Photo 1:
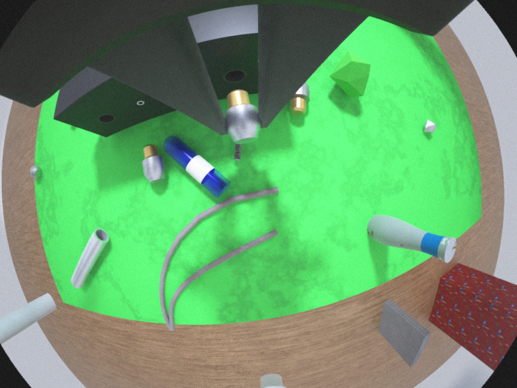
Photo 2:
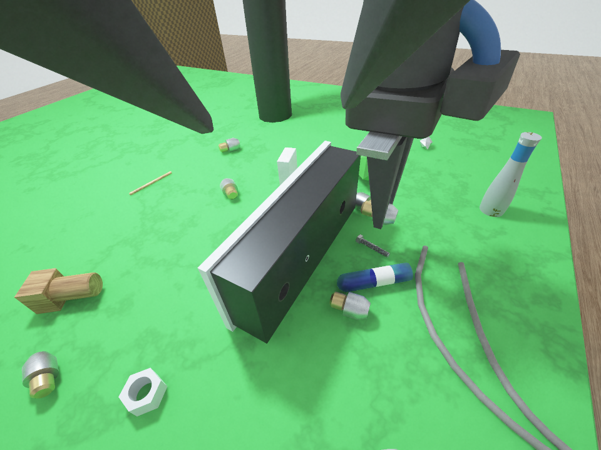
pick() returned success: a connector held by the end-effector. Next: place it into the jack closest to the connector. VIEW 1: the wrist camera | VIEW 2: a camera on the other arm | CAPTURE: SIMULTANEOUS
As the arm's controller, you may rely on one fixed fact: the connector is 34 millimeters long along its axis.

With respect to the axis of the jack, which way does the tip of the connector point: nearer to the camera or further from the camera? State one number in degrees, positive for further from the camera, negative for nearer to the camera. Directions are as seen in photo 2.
-2
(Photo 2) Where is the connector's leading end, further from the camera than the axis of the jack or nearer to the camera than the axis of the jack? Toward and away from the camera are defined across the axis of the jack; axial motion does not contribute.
nearer
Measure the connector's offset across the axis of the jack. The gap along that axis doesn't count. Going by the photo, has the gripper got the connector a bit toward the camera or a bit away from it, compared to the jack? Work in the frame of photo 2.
A bit toward the camera, 6.4 mm.
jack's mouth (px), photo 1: (234, 76)
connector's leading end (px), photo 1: (236, 93)
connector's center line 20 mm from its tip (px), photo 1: (242, 120)
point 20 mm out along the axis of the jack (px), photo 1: (238, 97)
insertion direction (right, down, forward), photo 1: [-0.17, -0.98, -0.04]
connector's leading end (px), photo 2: (362, 206)
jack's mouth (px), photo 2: (342, 207)
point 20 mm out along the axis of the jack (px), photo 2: (360, 212)
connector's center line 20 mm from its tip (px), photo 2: (381, 212)
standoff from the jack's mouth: 21.1 mm
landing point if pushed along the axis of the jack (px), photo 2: (342, 201)
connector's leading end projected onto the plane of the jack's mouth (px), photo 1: (232, 69)
